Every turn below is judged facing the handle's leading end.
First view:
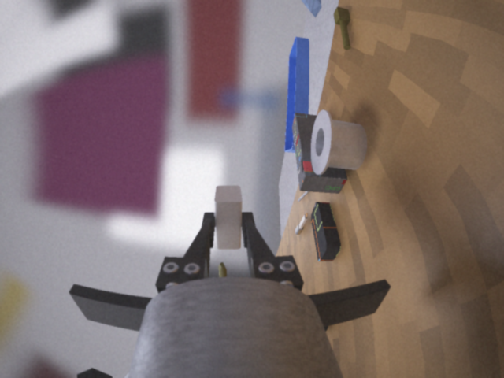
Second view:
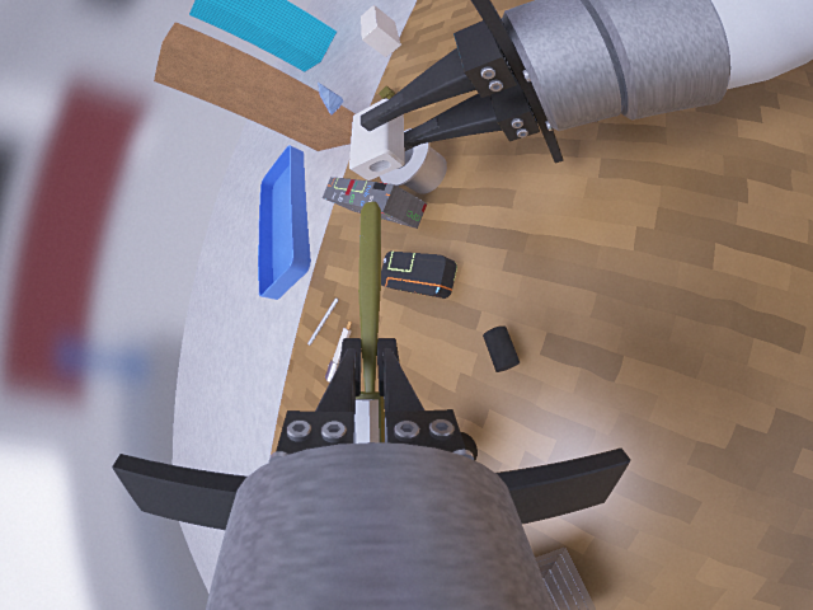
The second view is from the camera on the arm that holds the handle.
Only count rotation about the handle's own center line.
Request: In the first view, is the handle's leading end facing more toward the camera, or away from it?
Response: toward

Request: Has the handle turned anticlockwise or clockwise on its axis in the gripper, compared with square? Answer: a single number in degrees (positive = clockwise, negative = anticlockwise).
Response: 24

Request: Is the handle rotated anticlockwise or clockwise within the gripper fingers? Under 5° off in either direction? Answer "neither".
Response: clockwise
